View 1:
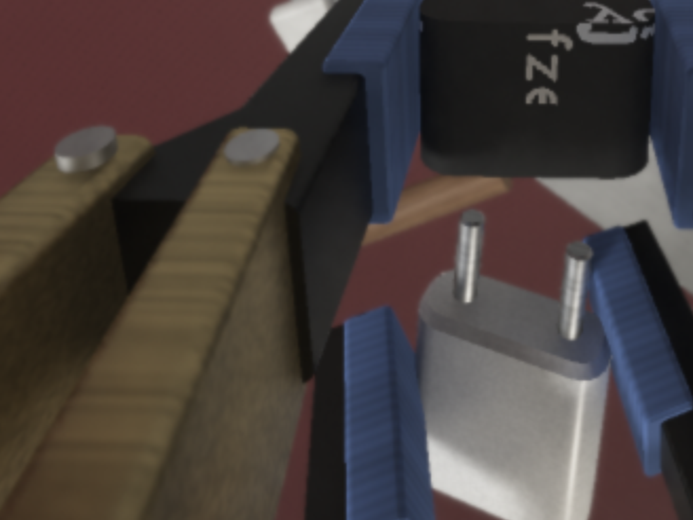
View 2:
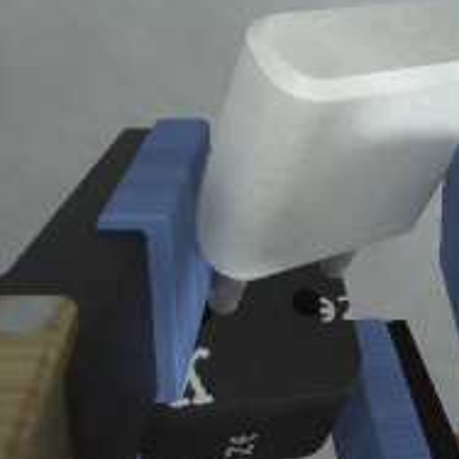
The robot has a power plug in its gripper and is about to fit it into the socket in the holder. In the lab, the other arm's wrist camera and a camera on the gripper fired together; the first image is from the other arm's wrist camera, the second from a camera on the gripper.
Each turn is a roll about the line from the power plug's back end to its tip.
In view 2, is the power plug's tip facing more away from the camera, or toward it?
Away
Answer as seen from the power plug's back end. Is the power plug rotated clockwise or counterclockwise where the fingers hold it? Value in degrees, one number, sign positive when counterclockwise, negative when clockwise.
29
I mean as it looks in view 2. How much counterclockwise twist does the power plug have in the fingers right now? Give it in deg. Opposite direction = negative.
29
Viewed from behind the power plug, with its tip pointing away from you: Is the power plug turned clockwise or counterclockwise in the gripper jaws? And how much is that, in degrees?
29° counterclockwise
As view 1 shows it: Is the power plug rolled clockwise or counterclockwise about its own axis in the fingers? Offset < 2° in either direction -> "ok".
Clockwise
